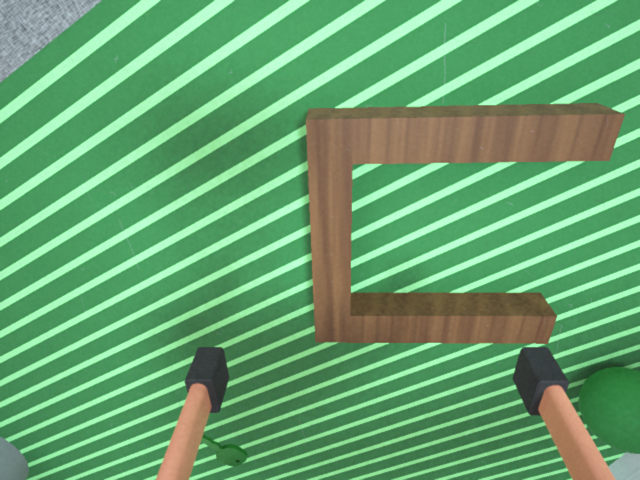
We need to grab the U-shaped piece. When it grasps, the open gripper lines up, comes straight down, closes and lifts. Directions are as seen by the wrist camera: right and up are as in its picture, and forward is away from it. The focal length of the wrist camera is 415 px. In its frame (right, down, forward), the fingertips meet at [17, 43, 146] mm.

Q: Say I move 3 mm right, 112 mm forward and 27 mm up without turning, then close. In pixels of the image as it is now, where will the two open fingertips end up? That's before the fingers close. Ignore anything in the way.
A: [271, 266] and [434, 265]

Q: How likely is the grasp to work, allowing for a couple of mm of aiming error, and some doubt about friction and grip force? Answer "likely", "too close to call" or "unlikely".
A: likely
